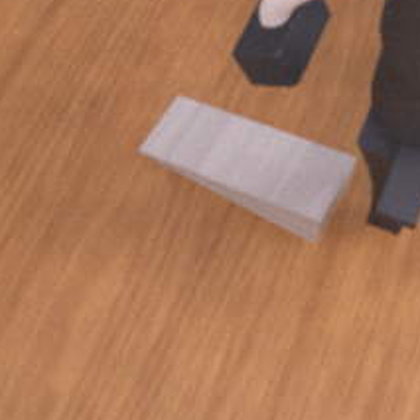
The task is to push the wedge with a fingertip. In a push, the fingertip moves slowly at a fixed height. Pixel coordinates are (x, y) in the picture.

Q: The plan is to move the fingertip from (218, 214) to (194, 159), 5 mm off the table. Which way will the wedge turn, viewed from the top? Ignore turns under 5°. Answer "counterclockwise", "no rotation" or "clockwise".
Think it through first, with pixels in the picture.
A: In the picture, it goes mostly up.
The center of mass is at (267, 171). Projected to the push's height, it's at (266, 175).
The push's line passes left of the center of mass.
Pushing up, left of the center of mass, turns it clockwise.
Answer: clockwise
